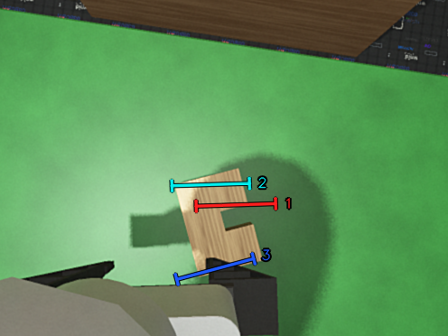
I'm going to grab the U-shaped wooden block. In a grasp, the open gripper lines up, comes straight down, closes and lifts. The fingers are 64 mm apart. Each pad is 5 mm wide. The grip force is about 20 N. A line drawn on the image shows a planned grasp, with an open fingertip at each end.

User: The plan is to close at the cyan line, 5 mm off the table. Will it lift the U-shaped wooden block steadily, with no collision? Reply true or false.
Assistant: true
